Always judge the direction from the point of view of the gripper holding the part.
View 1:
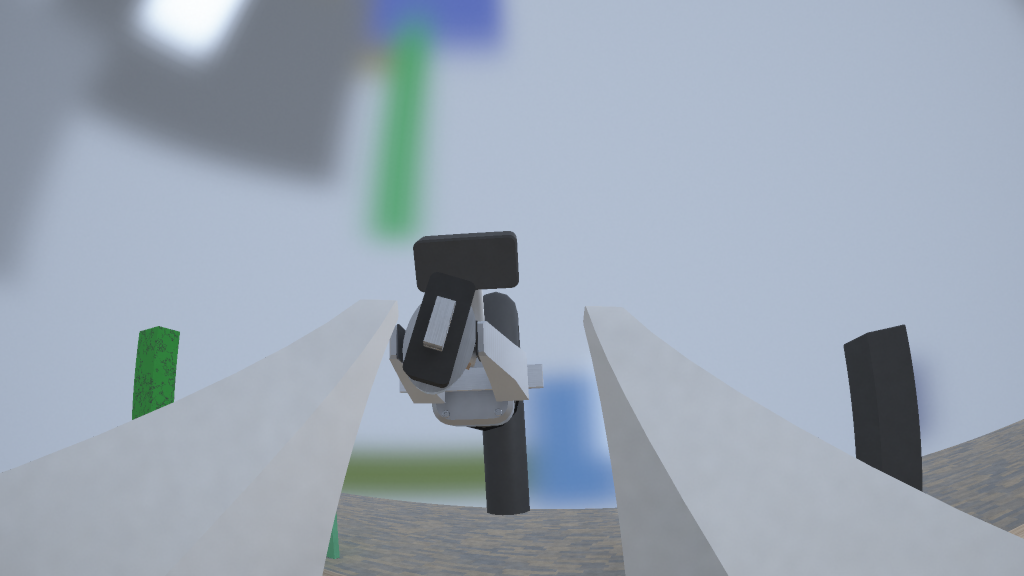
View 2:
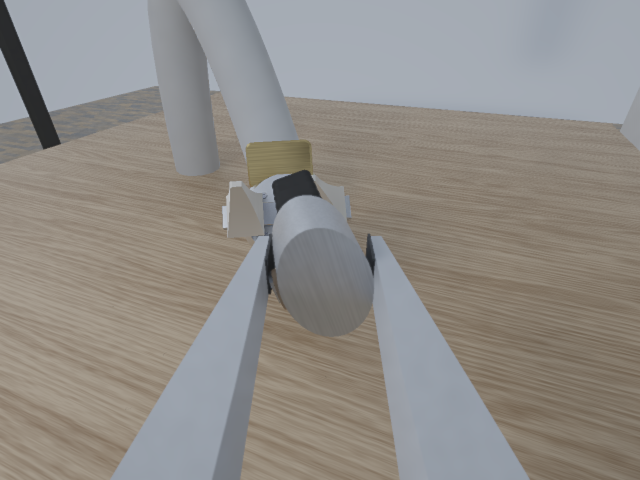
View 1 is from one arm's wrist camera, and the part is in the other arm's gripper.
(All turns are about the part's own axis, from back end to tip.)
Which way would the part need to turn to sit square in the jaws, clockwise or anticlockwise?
clockwise

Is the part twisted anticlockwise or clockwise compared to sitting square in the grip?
anticlockwise
